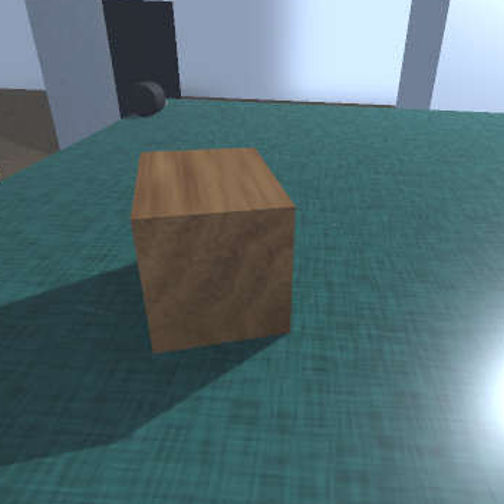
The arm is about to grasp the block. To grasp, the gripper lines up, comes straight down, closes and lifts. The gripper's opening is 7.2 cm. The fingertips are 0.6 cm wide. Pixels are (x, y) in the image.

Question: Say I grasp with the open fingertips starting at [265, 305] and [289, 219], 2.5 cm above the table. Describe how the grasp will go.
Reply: It slips out as the fingers close.
